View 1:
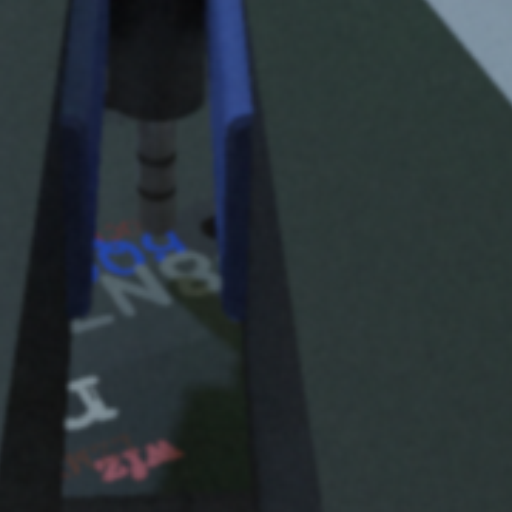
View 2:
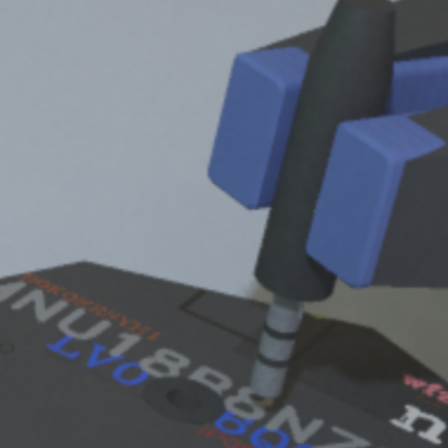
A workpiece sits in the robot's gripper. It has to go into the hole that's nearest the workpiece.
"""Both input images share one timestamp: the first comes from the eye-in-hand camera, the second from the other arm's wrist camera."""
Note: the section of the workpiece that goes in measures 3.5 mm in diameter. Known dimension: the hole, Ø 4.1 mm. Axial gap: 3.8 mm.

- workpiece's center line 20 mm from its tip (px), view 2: (306, 231)
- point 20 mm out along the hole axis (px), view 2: (222, 241)
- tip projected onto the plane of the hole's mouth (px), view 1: (156, 262)
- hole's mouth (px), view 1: (221, 227)
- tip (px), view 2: (264, 392)
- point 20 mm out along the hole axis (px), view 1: (225, 43)
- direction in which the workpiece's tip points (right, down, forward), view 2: [-0.15, 0.89, 0.43]
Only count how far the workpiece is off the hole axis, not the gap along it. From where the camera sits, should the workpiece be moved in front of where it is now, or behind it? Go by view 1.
behind
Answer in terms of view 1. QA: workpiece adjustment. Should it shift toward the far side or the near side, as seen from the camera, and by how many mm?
Far side, 5.6 mm
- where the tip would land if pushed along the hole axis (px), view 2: (256, 421)
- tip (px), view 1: (156, 228)
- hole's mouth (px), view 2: (184, 399)
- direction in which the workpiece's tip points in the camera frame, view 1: [0.00, 0.89, 0.45]
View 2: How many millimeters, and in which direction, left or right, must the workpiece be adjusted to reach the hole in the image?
8.1 mm, left
